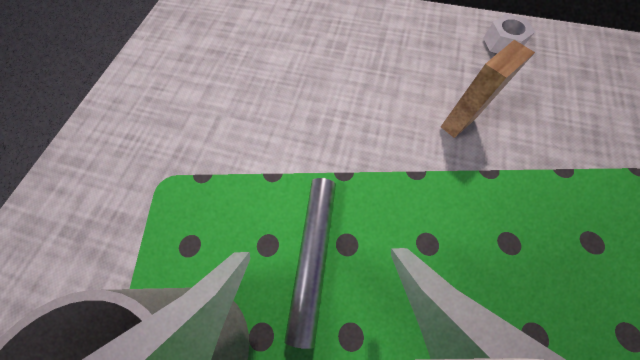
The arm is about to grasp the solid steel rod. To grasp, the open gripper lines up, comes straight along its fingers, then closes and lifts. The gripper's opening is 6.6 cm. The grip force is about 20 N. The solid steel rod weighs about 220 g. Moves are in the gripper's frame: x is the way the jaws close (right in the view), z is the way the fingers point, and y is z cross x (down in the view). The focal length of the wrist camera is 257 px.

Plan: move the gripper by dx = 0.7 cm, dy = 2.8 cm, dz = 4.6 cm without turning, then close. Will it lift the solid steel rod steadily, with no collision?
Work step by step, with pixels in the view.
Open fingertips: (282, 257) and (382, 255)
Their height above the table: 1.1 cm
Way in: clear.
The fingers overlap it by 1.0 cm from their tips.
Width at the pads: 1.7 cm
Once gripped, the pads press on it about 10° from head-on.
Weight: about 220 g
Center of mass: (312, 254)
The pads can hold that.
Answer: Yes
